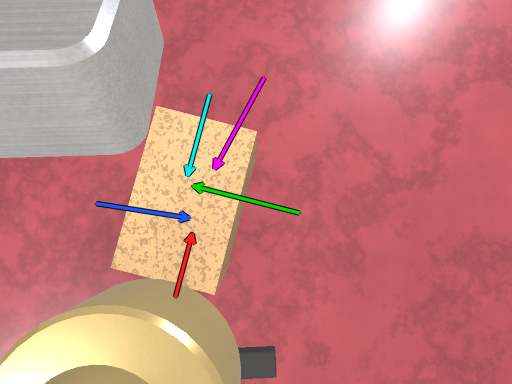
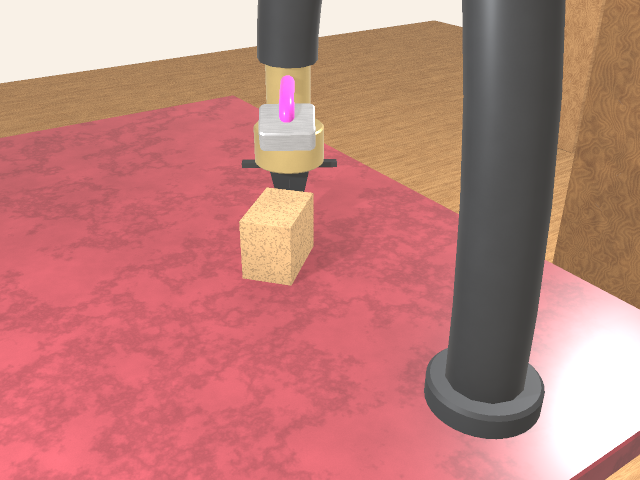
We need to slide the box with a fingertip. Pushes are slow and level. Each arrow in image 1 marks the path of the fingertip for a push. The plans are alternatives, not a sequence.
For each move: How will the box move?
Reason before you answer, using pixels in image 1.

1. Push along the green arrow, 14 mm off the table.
Center of mass: (197, 201)
Path: (298, 212) to (193, 186)
Looking along the push, its line passes 9 mm right of the center of mass.
Pushing on the right turns it counterclockwise.
Answer: It slides, and turns counterclockwise by about 15° (seen from above).

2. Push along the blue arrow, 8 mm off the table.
Center of mass: (197, 201)
Path: (96, 203) to (188, 218)
Looking along the push, its line passes 12 mm right of the center of mass.
Pushing on the right turns it counterclockwise.
Answer: It slides, and turns counterclockwise by about 15° (seen from above).
